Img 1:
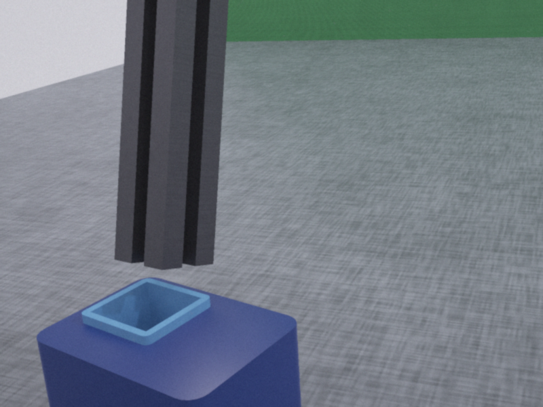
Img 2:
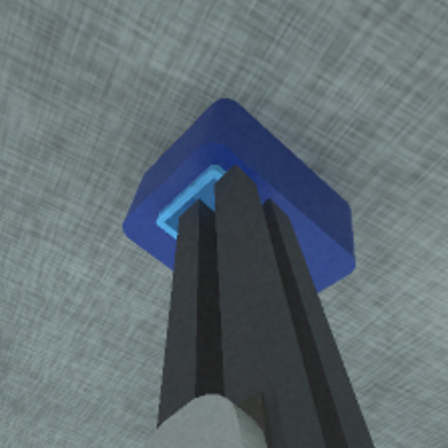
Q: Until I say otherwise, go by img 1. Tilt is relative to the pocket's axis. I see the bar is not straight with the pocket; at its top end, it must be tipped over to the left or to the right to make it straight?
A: It must be tipped to the left.

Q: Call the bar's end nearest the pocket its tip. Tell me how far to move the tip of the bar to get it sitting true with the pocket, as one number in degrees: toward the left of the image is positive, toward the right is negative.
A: -10°

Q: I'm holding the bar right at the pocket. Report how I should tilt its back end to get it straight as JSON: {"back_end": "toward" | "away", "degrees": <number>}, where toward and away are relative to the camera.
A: {"back_end": "toward", "degrees": 14}

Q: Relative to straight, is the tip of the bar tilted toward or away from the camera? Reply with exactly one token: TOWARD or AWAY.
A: TOWARD

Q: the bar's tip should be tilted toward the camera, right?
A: no

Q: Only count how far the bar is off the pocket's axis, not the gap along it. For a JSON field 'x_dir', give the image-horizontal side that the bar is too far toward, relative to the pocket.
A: right

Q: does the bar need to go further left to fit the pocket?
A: yes

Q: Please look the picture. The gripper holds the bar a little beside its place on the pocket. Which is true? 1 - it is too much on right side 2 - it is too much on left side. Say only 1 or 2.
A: 1

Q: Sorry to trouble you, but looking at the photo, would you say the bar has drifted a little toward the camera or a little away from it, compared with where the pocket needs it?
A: away

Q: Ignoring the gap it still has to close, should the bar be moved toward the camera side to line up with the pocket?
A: Yes
